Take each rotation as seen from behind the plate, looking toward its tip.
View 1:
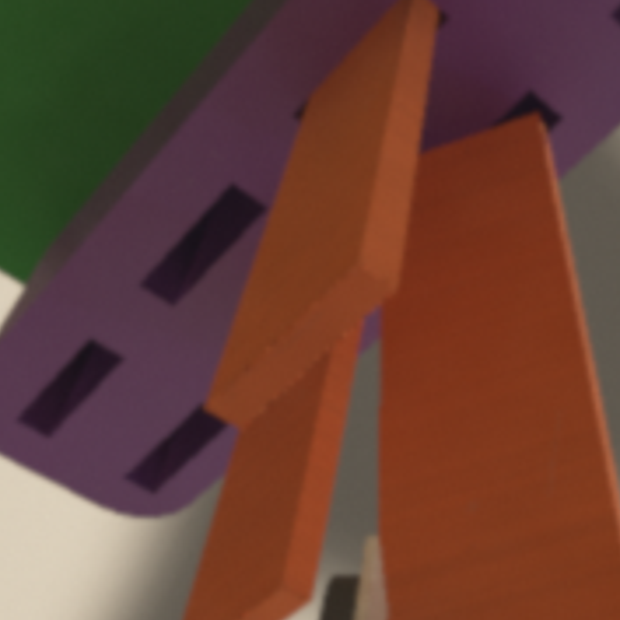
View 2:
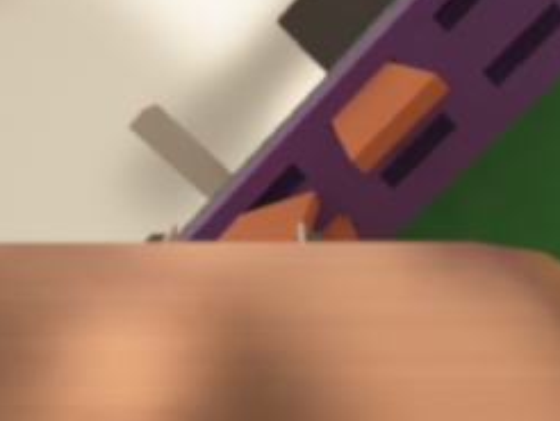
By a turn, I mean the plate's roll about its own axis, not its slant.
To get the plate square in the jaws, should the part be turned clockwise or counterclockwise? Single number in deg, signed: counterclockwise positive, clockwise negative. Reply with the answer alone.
-19
